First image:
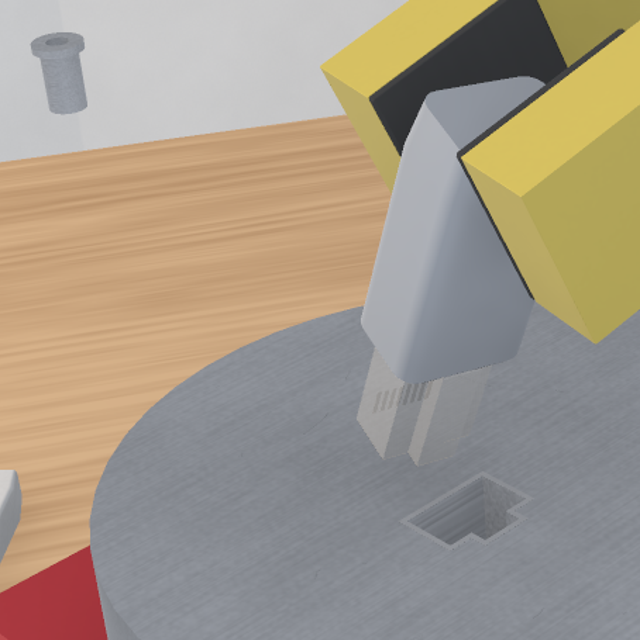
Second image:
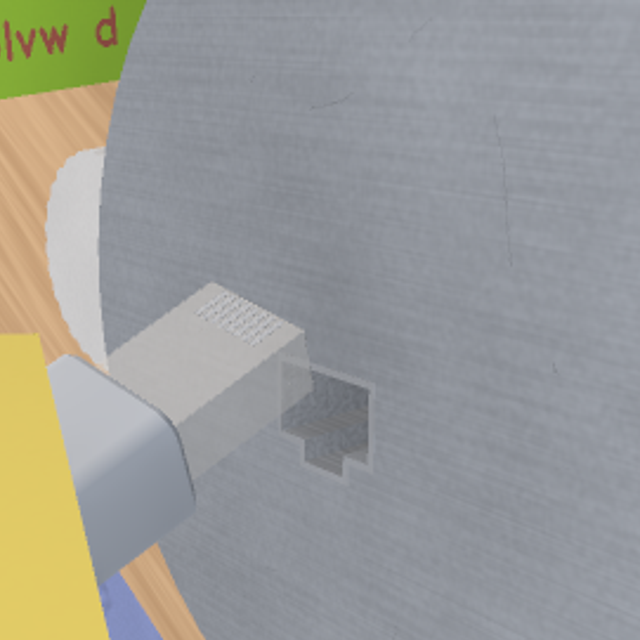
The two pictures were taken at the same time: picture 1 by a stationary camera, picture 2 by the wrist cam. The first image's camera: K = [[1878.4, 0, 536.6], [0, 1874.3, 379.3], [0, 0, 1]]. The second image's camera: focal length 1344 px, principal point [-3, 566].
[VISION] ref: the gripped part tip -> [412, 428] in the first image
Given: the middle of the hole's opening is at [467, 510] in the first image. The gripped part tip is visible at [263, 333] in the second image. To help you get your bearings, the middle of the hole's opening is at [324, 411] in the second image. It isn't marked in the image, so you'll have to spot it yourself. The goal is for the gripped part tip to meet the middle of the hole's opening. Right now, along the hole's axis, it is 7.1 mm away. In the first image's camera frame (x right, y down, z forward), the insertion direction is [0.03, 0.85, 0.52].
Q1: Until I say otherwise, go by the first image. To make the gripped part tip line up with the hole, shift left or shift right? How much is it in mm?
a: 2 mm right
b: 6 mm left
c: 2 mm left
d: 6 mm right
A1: d

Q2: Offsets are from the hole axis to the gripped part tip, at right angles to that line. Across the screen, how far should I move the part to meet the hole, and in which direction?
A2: 6 mm to the right

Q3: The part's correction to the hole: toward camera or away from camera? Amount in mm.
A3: Toward camera, 7 mm.

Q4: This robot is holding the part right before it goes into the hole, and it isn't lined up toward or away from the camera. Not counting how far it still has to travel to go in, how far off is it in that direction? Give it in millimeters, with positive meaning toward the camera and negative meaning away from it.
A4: -7 mm

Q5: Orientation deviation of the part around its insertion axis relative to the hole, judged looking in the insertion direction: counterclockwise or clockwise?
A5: clockwise

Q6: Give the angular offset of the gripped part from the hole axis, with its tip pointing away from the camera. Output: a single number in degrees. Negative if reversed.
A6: 15

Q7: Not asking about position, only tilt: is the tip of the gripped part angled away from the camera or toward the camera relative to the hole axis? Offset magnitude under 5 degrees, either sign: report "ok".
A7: away

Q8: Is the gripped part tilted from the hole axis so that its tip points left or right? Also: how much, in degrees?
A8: left, 14 degrees

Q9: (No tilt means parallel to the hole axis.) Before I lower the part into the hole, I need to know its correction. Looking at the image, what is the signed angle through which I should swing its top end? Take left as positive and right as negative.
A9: 14°

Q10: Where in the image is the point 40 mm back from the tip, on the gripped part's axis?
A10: [489, 166]

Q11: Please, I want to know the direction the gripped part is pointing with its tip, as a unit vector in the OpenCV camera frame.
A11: [-0.24, 0.68, 0.69]

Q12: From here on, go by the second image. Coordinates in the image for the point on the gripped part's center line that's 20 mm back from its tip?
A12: [87, 463]

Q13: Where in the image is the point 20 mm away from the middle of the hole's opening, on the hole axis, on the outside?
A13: [141, 464]

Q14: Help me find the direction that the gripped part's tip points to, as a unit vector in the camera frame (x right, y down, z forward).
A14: [0.78, -0.58, 0.21]

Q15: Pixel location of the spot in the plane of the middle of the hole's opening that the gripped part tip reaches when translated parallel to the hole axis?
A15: [328, 316]

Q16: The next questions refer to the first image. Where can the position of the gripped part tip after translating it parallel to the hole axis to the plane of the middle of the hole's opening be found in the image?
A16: [416, 479]
